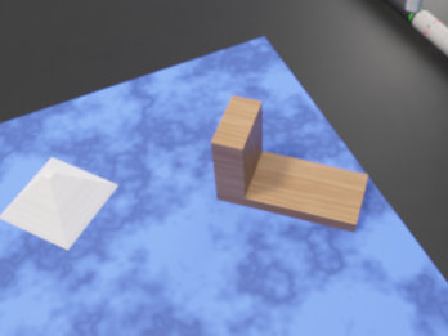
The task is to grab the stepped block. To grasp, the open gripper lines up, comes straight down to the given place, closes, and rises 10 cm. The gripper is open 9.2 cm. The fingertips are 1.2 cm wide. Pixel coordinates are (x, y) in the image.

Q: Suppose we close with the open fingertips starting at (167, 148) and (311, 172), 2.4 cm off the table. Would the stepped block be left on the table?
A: No
